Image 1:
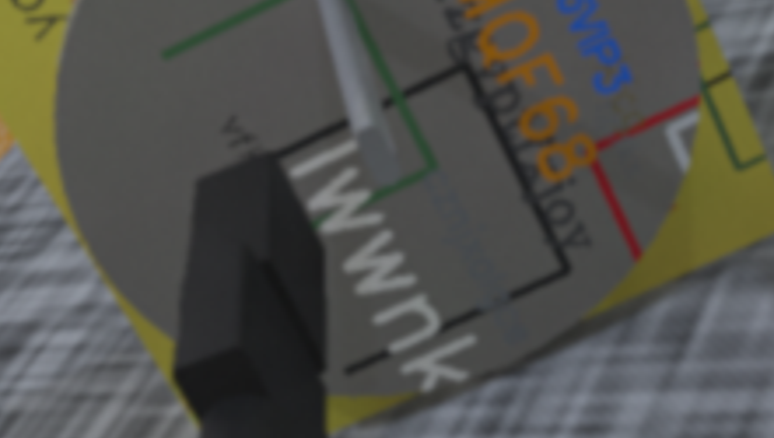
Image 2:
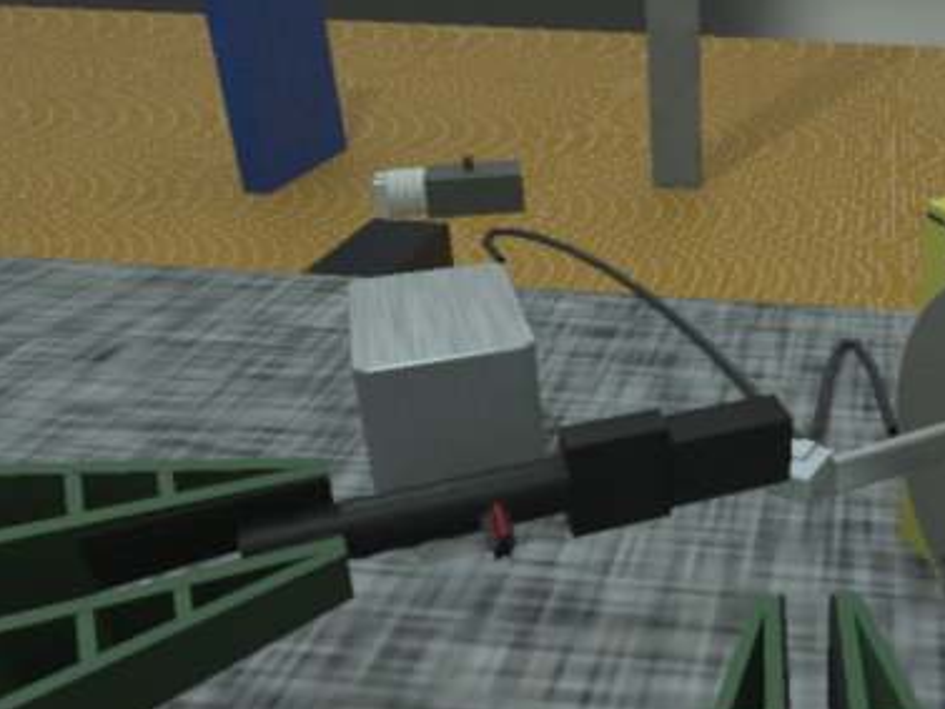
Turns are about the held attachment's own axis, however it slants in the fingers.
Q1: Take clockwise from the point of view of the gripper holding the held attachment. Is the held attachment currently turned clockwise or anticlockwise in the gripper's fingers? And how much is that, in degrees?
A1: 26° anticlockwise

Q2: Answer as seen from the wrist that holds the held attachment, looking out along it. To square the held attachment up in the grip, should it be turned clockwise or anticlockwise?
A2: Clockwise
